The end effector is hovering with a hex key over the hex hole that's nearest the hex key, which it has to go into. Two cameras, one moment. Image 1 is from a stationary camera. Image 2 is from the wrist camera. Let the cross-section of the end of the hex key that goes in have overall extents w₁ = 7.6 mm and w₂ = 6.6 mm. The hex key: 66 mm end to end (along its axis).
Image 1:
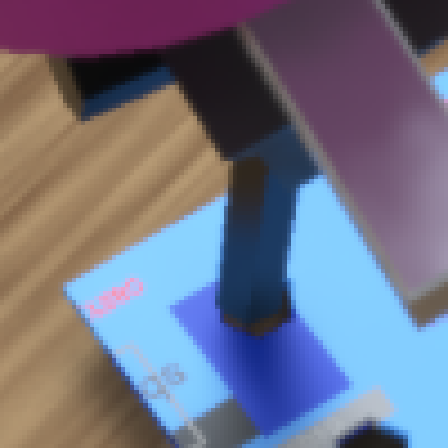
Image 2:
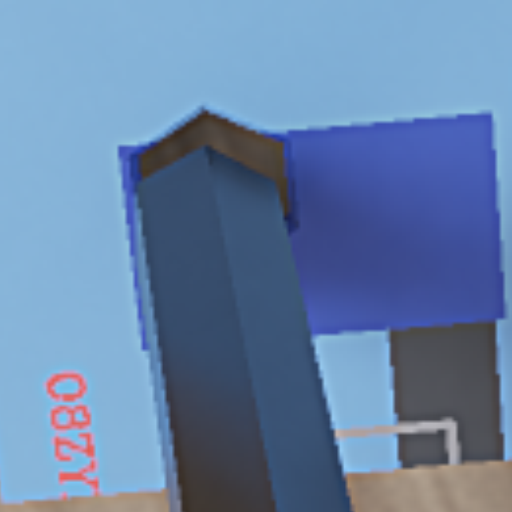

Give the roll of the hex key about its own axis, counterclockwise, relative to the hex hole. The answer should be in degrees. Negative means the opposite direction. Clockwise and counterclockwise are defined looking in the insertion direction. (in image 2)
-6

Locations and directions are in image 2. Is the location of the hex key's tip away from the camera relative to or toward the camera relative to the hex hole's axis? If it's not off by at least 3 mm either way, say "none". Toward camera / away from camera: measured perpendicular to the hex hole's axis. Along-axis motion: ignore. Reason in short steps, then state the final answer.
Image 2: leading end at (204, 217), hex hole at (214, 192)
Image 1: leading end at (248, 294), hex hole at (256, 300)
Let g be the gap along the axis, d the offset away from image 2's camera, and s the offset to the right in image 2
s ≈ -0.4 mm
In image 2 it looks 1.2 mm out along the axis: 0.38 g + 0.93 d = 1.2
In image 1 it looks 0.7 mm out along the axis: 0.49 g - 0.4 d - 0.77 s = 0.7
Solving: g = 1.4 mm, d = 0.7 mm
So: none

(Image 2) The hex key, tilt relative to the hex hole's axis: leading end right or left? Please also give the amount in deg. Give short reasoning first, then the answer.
Leading end at (204, 217)
30 mm back along its center line: (257, 503)
If it were straight, that would be at (193, 508)
The difference has a component of 63.9 px right
At about 25.14 px/mm, that's 63.9 / 25.14 = 2.5 mm
Its rear end leans asin(2.5 / 30) = 5° that way, so its leading end points left
So: 5 degrees left

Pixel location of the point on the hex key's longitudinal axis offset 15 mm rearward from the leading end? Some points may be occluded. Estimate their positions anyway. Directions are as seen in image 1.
(257, 227)

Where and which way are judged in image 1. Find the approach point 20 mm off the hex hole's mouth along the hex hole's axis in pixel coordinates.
(259, 198)

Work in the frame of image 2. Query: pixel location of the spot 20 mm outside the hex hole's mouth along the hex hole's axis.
(208, 371)

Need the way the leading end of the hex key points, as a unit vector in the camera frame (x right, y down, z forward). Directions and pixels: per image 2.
[-0.06, -0.49, 0.87]

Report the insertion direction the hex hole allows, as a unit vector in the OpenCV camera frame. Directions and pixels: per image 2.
[0.02, -0.50, 0.86]

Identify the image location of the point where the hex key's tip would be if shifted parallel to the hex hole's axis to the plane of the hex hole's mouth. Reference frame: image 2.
(204, 206)

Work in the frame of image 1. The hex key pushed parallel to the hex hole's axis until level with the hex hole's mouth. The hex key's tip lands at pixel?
(248, 300)
